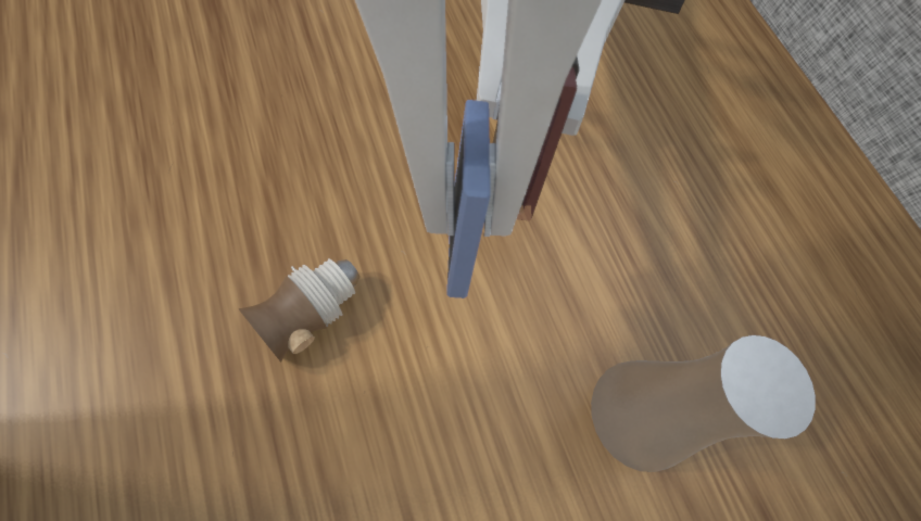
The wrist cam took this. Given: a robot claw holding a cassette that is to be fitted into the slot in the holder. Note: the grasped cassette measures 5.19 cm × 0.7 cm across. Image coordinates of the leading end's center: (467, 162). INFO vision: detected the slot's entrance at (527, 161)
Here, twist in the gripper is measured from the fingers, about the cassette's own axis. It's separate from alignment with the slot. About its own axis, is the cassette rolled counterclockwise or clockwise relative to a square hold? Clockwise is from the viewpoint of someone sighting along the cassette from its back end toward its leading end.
clockwise
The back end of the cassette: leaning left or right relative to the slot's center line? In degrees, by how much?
right, 1°
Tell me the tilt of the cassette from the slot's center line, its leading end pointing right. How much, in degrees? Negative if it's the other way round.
-1
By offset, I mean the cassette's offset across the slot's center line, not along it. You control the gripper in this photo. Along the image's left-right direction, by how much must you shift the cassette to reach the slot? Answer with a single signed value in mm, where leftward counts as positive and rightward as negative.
-20.4 mm
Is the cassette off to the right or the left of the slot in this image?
The left
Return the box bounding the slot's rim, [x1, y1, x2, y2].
[502, 93, 560, 213]
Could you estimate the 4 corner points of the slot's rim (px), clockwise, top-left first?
(534, 93), (560, 96), (522, 213), (502, 211)
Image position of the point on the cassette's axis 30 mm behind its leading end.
(466, 231)
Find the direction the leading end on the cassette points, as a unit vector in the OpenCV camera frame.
[0.02, -0.81, 0.58]
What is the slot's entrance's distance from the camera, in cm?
17.2 cm
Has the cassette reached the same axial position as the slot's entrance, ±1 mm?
yes
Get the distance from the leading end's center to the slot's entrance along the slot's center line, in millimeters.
0.2 mm
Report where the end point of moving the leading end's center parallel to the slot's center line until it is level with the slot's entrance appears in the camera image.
(467, 162)
